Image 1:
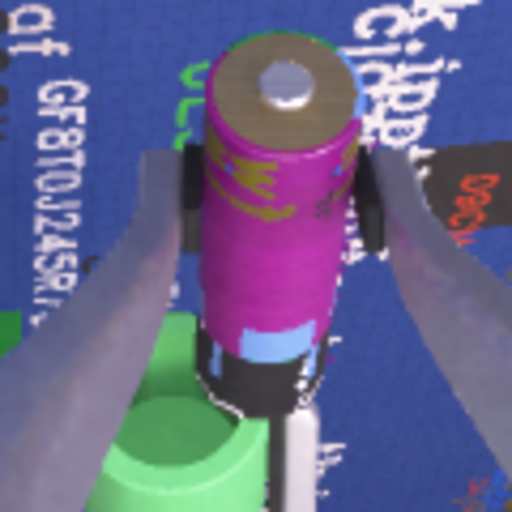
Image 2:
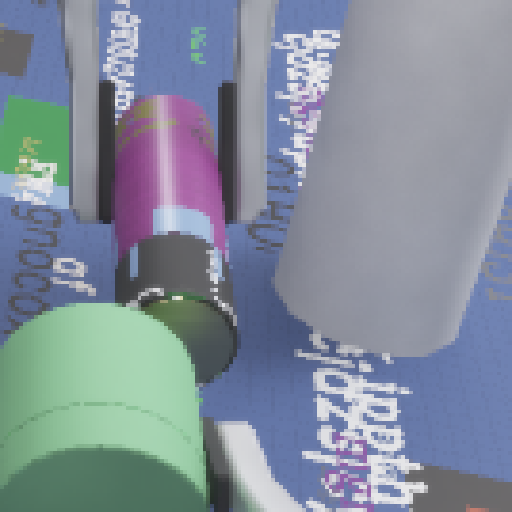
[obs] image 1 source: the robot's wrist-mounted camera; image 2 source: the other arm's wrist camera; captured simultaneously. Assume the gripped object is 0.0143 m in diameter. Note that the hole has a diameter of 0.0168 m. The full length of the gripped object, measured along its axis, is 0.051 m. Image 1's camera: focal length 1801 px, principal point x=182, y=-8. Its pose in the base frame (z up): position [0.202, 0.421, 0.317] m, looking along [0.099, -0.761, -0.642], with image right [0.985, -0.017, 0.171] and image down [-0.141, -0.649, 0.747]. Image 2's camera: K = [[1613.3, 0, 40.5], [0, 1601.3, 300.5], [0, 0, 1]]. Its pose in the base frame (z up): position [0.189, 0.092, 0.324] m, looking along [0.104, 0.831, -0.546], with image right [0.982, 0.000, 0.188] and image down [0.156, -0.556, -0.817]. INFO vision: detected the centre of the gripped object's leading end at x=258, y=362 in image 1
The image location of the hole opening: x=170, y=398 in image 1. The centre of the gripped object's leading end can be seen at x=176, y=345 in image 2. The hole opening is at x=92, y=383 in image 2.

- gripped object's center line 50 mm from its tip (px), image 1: x=285, y=90
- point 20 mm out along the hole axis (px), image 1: x=167, y=311
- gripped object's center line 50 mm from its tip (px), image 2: x=163, y=138
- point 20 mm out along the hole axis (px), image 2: x=88, y=281
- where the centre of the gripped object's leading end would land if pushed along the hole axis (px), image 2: x=181, y=387
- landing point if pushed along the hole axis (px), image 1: x=257, y=395
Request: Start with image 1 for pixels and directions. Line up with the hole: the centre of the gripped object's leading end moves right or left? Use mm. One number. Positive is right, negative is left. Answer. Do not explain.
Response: -9.9
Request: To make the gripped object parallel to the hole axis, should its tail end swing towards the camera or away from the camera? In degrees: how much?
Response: towards, 1°
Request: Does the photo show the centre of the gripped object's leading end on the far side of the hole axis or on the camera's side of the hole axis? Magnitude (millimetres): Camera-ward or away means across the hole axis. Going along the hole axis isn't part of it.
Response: far side, 0.5 mm
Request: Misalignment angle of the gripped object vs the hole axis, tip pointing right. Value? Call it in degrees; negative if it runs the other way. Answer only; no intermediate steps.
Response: -1
